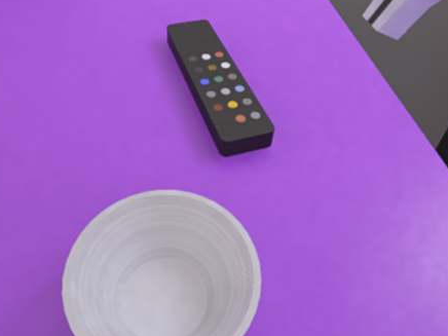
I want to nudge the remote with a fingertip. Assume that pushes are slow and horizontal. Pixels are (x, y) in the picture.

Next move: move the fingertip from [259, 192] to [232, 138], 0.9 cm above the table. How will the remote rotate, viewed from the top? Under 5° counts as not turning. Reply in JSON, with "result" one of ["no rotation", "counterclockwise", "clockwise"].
{"result": "no rotation"}
